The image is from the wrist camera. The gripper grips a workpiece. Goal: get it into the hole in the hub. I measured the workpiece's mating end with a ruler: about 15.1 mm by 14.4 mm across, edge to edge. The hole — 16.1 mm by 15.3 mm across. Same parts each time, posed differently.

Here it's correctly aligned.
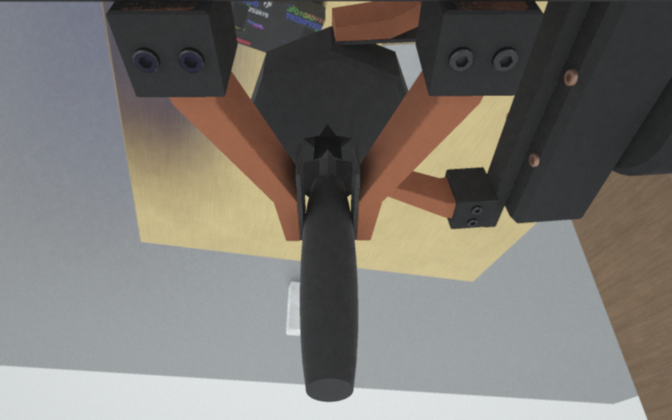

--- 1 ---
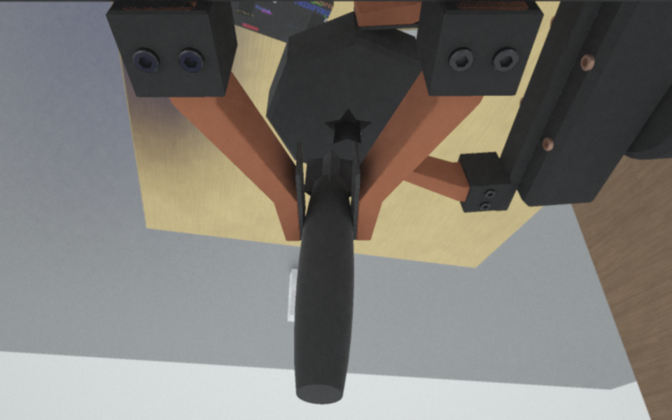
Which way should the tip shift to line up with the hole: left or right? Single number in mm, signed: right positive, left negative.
5.6
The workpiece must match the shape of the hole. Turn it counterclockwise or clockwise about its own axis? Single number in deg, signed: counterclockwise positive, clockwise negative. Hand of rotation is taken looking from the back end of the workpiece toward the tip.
0
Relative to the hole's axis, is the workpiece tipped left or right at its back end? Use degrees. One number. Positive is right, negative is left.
-3
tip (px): (331, 165)
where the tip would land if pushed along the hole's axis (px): (331, 128)
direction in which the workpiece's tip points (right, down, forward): [0.03, -0.78, 0.63]

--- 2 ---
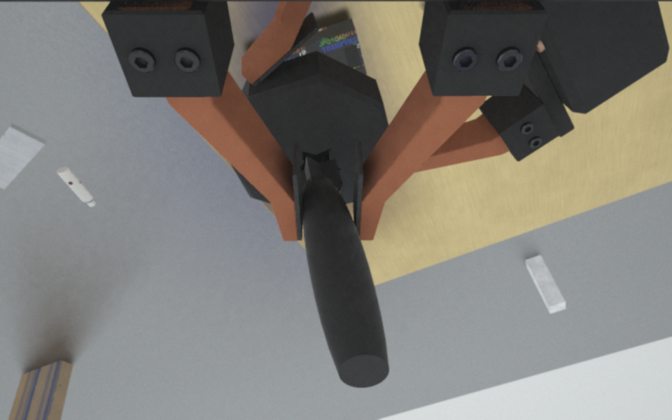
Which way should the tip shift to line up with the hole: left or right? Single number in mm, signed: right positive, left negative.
0.5
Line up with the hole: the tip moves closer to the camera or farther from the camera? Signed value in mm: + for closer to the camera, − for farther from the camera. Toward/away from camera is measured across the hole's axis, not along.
-2.4
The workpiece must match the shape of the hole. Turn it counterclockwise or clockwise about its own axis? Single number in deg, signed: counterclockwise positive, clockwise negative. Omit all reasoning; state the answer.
16
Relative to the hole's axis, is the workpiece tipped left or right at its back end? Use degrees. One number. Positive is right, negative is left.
5
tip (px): (316, 173)
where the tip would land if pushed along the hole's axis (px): (315, 160)
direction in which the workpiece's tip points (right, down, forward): [-0.17, -0.65, 0.74]
